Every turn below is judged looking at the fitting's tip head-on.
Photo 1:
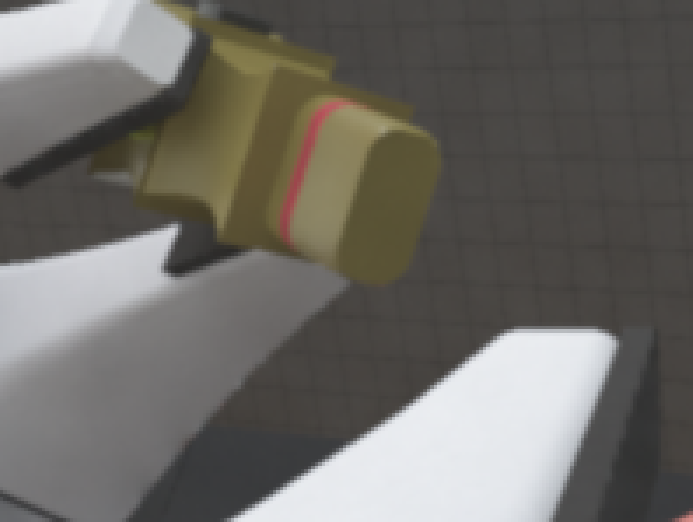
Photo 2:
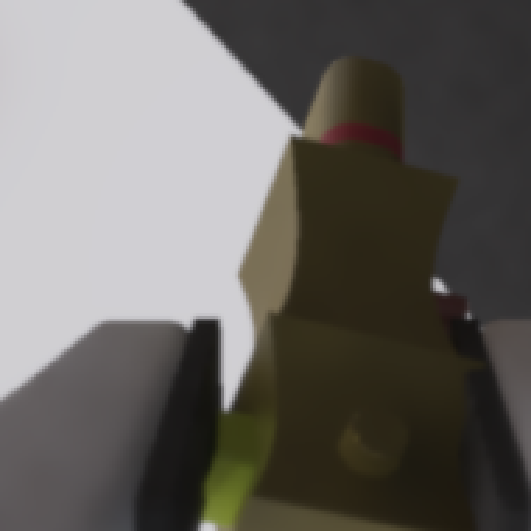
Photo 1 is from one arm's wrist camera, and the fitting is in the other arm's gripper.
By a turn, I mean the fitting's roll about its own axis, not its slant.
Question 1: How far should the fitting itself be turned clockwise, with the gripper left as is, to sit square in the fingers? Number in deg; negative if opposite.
17
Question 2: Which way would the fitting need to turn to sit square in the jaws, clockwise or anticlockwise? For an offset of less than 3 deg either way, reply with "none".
clockwise
